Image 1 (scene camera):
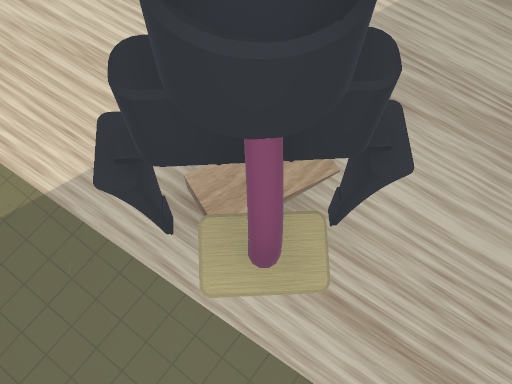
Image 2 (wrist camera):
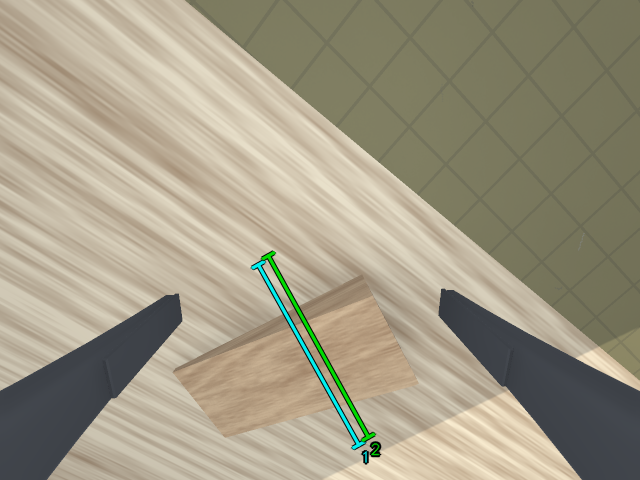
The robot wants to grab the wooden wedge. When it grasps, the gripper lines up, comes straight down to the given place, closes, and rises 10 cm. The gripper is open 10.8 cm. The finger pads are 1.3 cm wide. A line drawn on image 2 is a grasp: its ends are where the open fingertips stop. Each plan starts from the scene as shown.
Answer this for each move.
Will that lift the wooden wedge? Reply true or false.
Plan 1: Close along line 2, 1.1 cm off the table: true
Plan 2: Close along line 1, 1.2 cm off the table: true
